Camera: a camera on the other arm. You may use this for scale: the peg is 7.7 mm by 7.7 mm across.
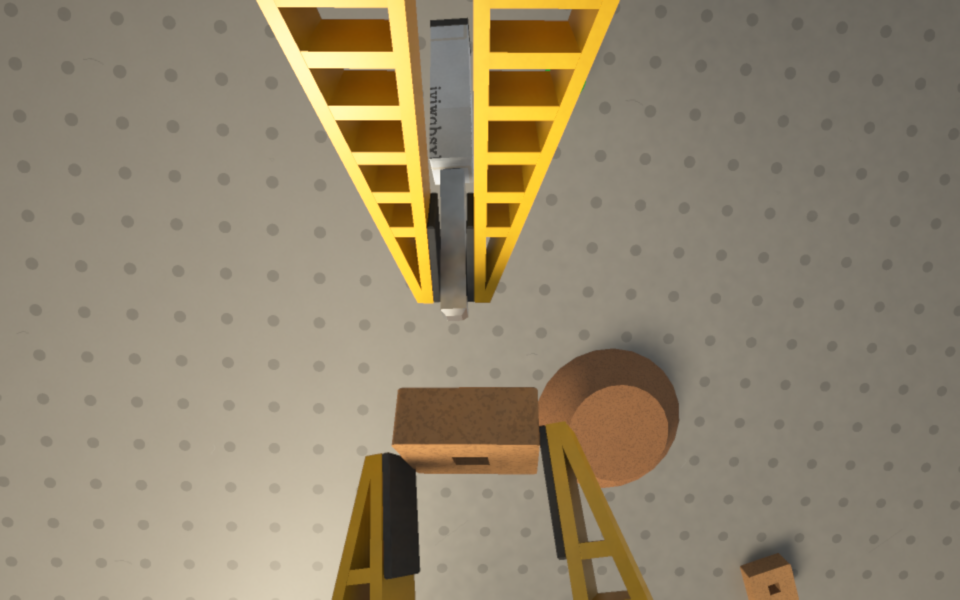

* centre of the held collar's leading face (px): [472, 408]
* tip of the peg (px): [454, 318]
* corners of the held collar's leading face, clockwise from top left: [396, 387], [537, 386], [535, 426], [421, 426]
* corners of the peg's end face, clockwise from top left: [446, 316], [461, 315], [462, 320], [448, 321]
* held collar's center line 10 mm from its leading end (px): [471, 445]
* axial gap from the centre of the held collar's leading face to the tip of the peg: 27.3 mm
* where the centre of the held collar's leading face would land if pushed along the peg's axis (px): [470, 316]
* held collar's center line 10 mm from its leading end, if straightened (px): [473, 445]
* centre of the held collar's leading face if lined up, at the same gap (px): [456, 409]

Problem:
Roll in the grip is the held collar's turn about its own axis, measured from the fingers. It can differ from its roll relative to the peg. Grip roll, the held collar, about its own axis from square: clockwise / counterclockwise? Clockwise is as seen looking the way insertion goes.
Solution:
clockwise

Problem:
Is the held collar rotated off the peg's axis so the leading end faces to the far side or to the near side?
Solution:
far side

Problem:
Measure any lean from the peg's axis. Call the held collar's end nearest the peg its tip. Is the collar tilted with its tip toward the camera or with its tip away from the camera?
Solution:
It's tilted 7° with its tip away from the camera.

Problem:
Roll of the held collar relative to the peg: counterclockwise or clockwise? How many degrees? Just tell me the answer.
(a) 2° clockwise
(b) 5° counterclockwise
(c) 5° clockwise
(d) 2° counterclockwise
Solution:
d

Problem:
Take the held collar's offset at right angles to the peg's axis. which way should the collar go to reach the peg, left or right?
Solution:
left

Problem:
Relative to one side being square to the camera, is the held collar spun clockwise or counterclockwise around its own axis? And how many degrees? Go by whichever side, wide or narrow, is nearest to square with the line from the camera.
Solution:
counterclockwise, 6°

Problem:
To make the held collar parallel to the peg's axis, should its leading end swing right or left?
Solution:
left

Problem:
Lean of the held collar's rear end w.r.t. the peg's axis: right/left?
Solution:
left
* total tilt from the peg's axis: 8°
